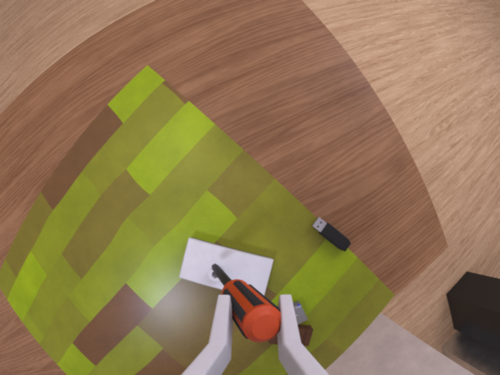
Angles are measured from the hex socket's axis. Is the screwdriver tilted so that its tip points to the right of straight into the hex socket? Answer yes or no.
no
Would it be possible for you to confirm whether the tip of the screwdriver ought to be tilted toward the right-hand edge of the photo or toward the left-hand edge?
It ought to be tilted toward the right-hand edge.
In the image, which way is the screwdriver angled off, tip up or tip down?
Tip up
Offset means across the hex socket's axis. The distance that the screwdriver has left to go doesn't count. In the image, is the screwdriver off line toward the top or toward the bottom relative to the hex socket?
Toward the top
